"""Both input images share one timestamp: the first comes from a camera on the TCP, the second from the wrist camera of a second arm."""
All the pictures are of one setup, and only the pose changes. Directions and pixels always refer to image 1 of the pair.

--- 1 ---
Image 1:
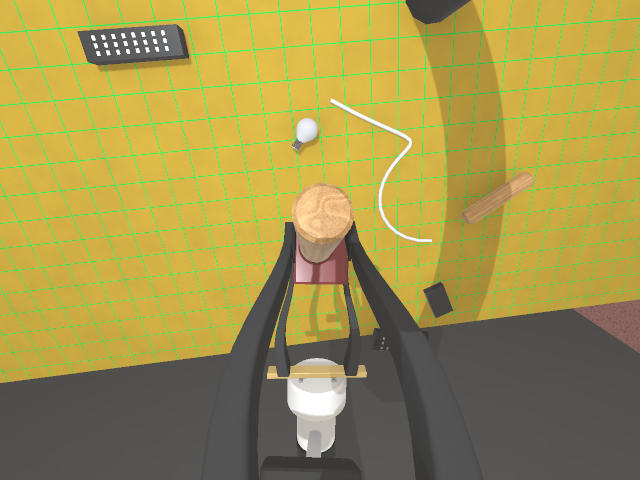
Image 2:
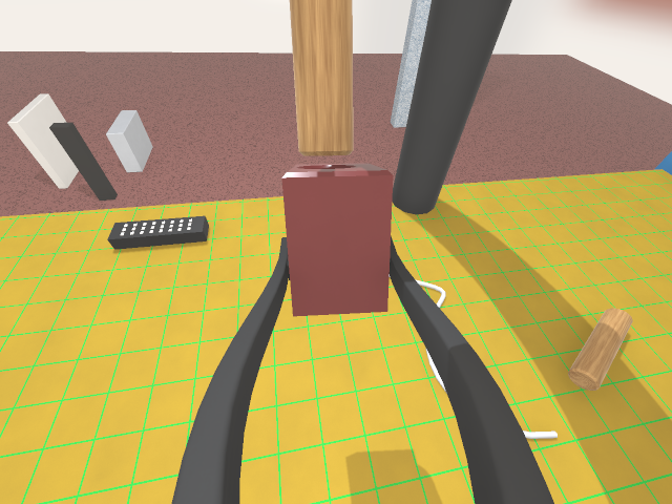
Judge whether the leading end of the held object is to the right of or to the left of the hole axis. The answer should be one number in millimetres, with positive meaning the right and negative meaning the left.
0

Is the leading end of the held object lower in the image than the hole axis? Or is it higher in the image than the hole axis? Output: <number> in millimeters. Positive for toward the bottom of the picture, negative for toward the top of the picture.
0

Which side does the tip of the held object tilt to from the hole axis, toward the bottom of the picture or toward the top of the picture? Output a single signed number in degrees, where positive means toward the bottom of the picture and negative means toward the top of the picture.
+1
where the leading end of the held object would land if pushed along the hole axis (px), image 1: x=316, y=247
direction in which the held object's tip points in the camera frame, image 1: [-0.06, 0.15, 0.99]

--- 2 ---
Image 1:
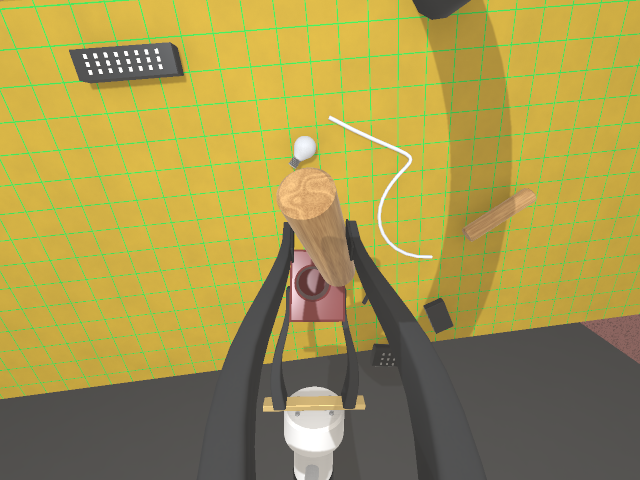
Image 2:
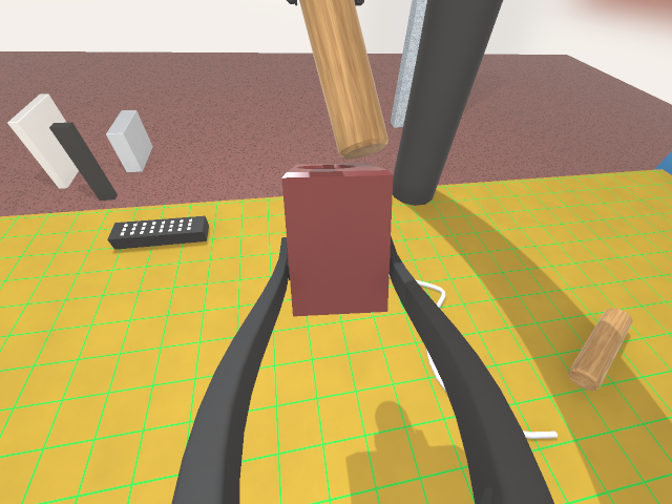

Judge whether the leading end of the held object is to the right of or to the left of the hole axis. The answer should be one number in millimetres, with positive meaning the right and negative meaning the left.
+21

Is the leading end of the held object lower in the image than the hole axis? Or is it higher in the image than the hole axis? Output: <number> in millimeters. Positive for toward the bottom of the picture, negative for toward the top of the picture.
-10

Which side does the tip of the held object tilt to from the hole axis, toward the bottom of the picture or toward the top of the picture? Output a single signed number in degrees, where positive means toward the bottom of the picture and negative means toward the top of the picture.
+16
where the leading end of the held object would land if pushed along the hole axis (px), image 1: x=337, y=271
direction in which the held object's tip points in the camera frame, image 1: [0.17, 0.40, 0.90]
